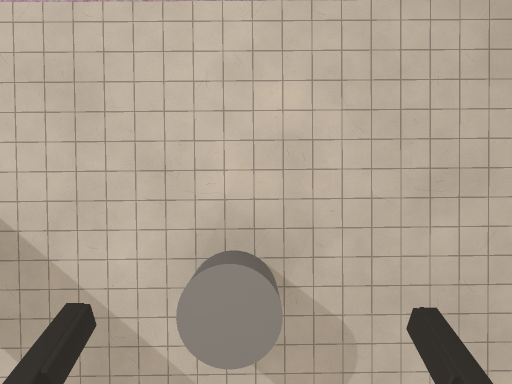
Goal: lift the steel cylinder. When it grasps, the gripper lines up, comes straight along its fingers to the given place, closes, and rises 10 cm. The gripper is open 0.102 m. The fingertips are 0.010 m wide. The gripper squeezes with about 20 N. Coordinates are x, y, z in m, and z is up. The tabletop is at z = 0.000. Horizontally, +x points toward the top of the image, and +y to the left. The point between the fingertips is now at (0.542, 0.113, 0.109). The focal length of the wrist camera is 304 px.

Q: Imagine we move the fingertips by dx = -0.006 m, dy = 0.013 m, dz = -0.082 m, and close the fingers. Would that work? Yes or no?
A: No
